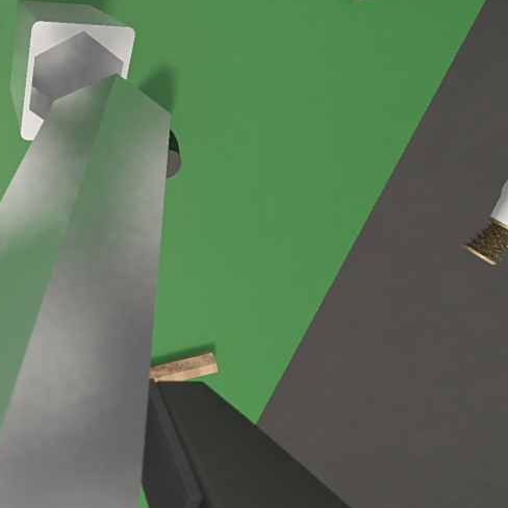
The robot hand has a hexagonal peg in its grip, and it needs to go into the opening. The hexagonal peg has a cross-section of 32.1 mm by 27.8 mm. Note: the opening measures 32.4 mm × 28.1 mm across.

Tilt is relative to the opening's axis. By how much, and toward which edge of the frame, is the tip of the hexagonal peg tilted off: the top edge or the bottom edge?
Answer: 7° toward the top edge
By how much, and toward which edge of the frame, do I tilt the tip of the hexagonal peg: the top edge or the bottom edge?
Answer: 7° toward the bottom edge
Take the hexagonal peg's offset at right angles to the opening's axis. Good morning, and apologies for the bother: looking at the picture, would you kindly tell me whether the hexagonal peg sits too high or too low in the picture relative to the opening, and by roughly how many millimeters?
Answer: Too low, by 2.5 mm
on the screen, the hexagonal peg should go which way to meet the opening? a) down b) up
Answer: b
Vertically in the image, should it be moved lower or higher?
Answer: Higher
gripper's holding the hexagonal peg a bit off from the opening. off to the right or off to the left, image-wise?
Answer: to the right
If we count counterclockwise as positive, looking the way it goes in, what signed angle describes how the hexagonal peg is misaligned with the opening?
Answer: 2°
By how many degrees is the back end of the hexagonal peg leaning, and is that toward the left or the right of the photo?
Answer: 17°, toward the left.
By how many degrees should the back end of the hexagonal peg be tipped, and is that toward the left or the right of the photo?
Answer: 17°, toward the right.
